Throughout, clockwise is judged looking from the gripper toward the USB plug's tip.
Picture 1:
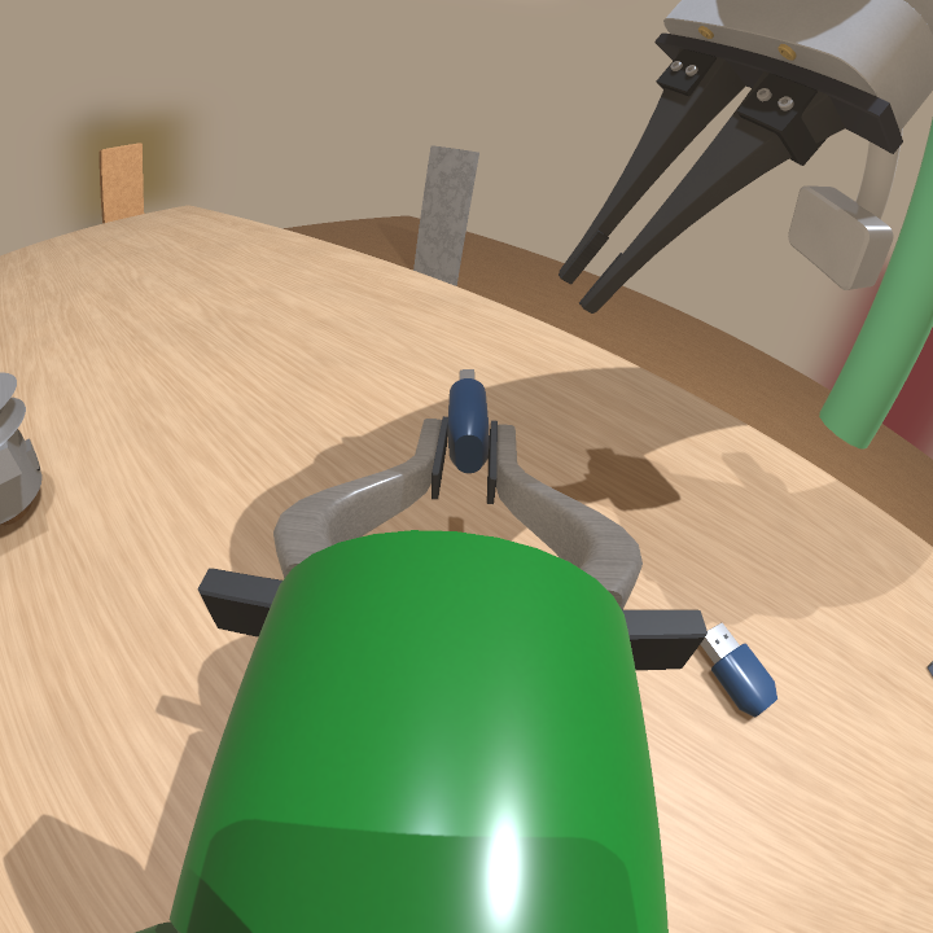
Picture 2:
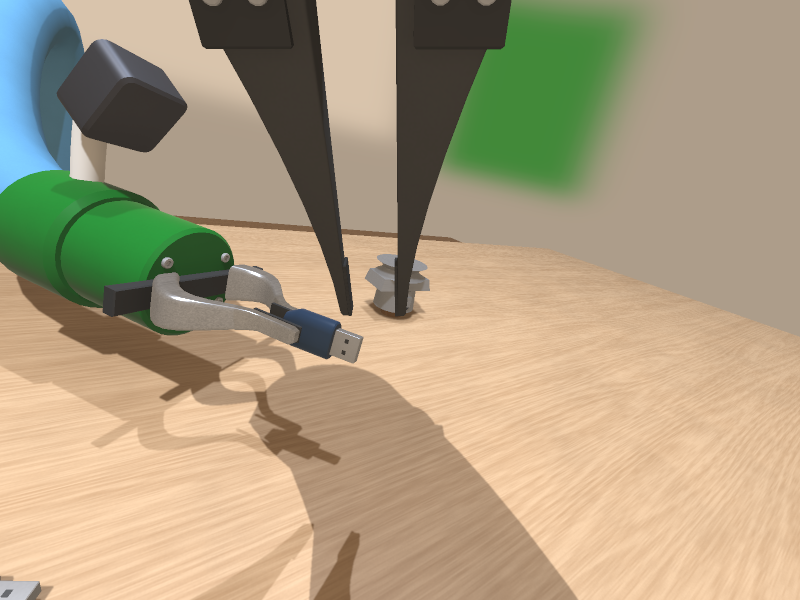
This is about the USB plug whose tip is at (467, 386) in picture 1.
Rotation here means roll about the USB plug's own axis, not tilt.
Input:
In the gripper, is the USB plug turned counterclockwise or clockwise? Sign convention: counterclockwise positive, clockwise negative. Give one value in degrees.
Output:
5.1
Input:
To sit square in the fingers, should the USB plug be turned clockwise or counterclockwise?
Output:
Clockwise
